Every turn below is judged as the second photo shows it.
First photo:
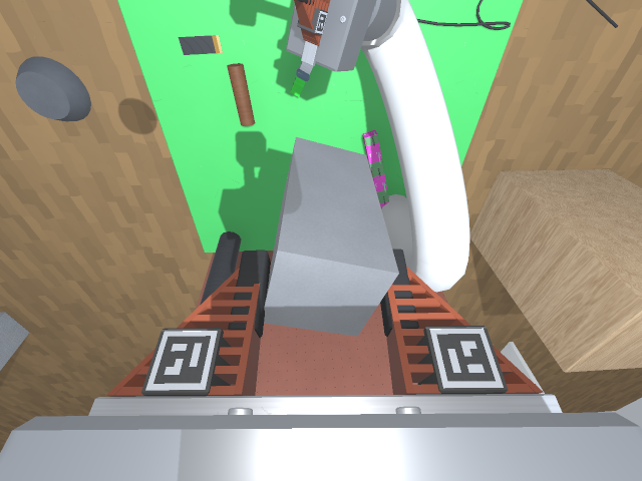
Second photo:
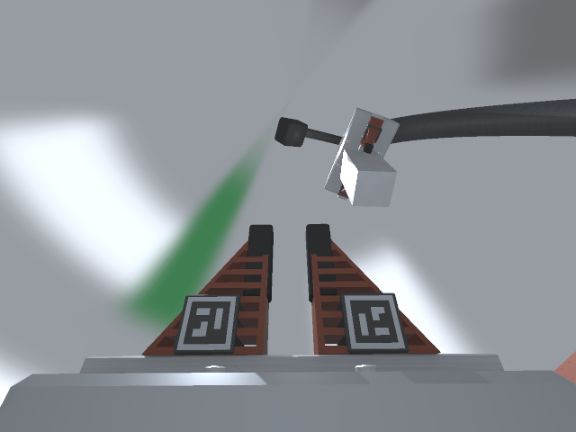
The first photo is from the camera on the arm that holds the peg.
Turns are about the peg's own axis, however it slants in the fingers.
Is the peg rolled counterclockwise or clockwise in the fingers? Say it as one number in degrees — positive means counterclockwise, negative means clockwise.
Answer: 16
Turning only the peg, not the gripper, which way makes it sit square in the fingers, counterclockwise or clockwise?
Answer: Clockwise
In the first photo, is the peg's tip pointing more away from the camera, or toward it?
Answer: Away
